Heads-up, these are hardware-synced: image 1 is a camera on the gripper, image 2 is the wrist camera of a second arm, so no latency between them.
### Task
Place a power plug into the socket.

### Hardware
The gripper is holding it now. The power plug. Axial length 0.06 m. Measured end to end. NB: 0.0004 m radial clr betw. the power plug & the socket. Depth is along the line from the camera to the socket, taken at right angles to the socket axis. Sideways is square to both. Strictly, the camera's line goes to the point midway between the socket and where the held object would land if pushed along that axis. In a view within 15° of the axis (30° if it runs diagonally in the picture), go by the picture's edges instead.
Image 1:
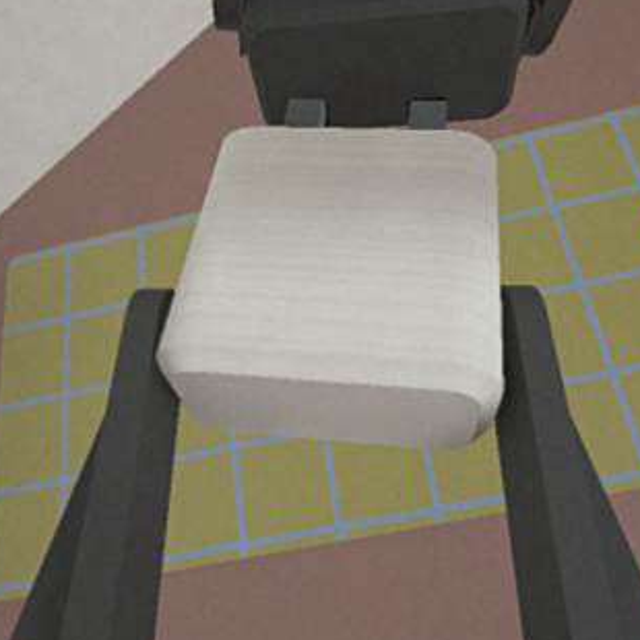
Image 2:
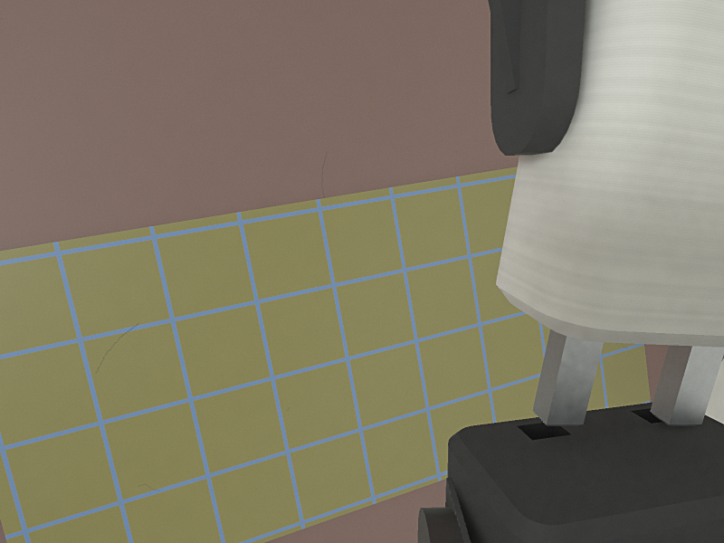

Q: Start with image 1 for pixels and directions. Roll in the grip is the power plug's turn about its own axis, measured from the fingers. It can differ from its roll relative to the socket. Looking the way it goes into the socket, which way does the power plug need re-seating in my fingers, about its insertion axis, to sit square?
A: Clockwise
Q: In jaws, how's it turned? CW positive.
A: -5°
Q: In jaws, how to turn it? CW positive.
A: +5°
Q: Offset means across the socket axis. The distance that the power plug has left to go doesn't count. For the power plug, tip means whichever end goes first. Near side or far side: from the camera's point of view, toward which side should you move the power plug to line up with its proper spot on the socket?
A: Far side
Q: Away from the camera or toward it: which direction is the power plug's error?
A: Toward the camera.
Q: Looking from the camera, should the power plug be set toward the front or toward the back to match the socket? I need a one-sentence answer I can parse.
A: It should be set toward the back.
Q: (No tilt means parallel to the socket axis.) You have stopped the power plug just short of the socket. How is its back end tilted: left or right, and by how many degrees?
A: Left, 7°
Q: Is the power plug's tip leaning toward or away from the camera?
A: It's leaning away from the camera.
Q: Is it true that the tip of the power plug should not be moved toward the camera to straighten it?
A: No
